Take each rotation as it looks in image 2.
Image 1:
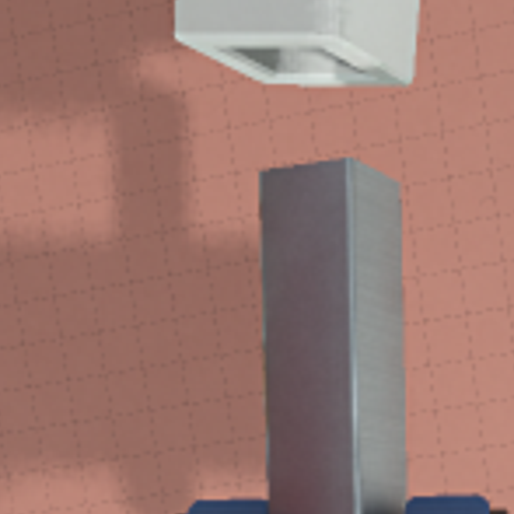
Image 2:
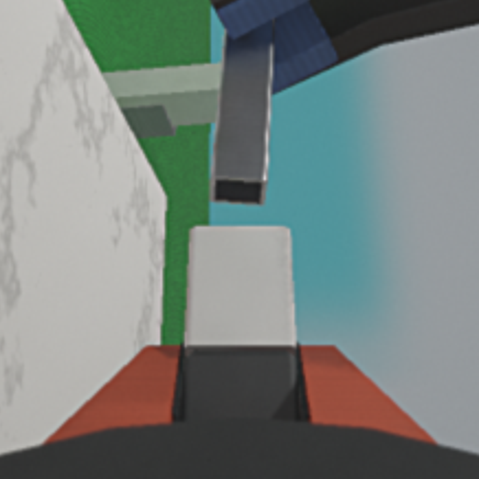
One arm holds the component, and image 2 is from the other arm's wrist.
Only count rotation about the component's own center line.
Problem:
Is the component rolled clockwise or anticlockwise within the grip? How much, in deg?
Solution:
Clockwise, 23°
